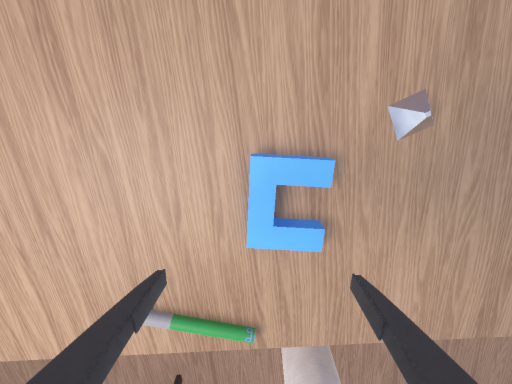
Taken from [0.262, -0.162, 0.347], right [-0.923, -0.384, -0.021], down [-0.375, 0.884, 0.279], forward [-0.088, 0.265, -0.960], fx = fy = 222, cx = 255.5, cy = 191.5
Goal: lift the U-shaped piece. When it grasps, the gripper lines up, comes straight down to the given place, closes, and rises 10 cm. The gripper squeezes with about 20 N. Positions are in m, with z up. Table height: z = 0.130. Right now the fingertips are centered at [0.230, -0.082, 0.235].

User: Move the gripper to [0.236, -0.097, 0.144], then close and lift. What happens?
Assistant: It's held firmly, and lifts cleanly.

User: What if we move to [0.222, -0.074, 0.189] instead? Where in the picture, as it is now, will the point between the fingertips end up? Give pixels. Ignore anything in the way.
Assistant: [264, 252]

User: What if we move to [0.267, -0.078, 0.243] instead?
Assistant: [193, 270]

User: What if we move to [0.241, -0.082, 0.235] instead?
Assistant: [241, 272]

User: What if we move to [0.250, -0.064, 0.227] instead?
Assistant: [218, 281]

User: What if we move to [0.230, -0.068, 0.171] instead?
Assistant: [252, 244]

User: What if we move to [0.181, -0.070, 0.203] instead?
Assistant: [312, 284]

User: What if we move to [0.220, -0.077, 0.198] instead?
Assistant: [268, 256]

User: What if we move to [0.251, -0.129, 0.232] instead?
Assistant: [257, 193]
